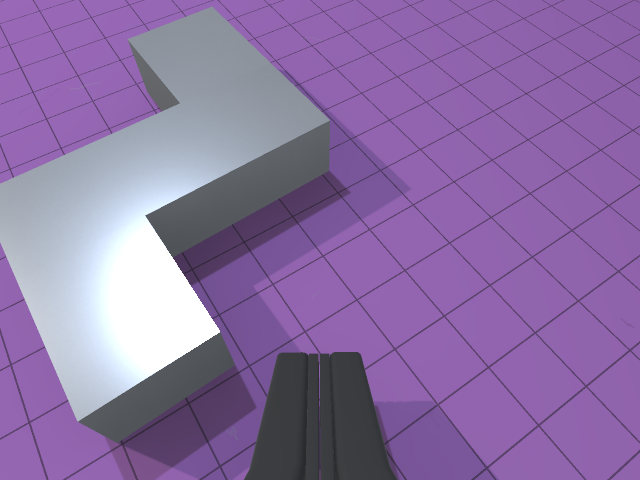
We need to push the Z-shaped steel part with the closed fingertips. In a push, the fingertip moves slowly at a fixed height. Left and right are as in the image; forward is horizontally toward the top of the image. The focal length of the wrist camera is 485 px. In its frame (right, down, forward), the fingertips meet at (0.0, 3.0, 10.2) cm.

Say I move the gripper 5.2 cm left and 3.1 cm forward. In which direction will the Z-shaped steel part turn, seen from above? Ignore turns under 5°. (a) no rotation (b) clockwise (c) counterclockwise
b

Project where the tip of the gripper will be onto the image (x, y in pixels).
(108, 257)

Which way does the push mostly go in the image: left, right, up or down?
left
